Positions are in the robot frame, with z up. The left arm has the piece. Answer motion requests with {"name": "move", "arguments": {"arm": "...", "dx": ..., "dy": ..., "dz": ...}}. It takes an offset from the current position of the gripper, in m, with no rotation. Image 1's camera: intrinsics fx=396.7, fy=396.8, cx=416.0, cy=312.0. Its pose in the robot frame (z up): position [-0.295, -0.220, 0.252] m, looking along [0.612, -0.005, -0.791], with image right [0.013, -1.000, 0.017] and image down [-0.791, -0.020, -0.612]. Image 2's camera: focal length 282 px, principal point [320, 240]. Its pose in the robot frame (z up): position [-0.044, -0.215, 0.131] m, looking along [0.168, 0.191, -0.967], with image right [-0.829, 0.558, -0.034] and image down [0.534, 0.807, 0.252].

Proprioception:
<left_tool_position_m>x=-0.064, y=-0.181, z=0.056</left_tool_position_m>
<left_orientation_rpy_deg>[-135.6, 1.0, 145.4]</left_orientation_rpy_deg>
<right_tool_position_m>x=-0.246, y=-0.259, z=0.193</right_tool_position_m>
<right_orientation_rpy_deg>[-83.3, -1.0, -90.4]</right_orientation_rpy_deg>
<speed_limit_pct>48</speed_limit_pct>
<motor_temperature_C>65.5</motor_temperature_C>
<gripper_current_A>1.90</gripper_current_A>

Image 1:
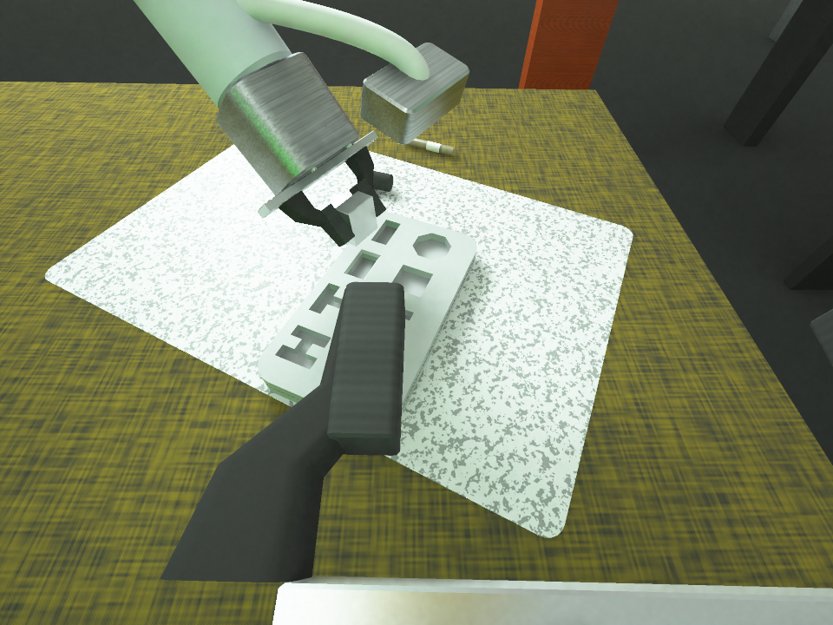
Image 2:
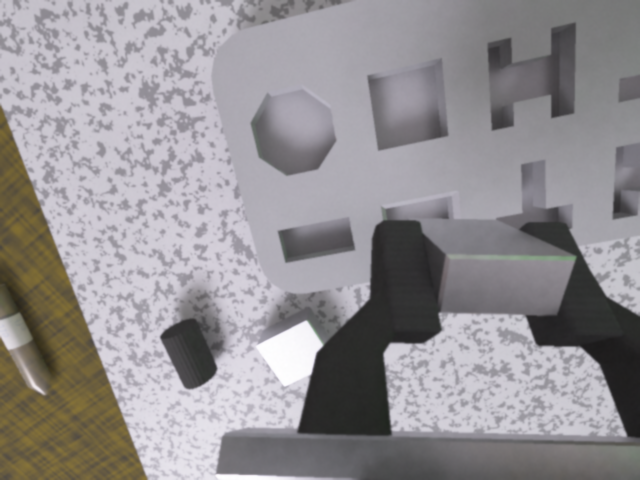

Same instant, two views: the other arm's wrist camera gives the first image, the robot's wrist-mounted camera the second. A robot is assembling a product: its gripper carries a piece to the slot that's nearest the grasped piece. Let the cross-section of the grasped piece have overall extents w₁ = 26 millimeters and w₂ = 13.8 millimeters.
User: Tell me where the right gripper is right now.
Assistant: x=-0.246, y=-0.259, z=0.193
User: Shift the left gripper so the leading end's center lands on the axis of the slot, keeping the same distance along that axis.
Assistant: {"name": "move", "arguments": {"arm": "left", "dx": -0.002, "dy": 0.001, "dz": 0.000}}
